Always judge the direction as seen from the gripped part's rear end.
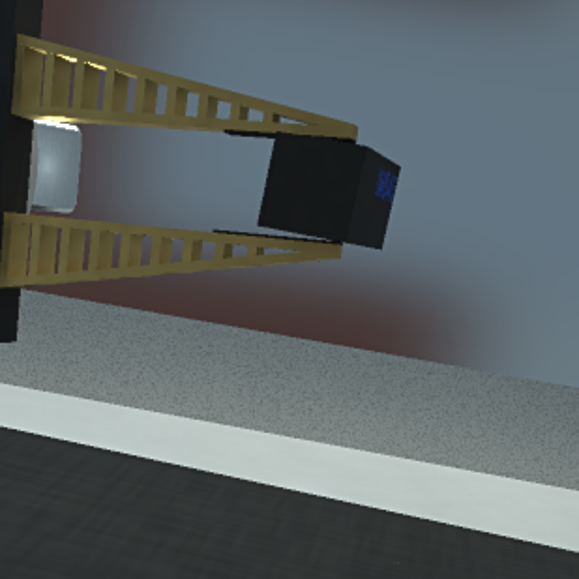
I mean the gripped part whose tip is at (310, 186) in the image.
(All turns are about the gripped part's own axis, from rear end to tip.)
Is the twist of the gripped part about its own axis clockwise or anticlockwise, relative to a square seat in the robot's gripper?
Anticlockwise
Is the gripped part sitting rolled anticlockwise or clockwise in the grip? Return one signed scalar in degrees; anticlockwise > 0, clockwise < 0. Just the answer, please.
5
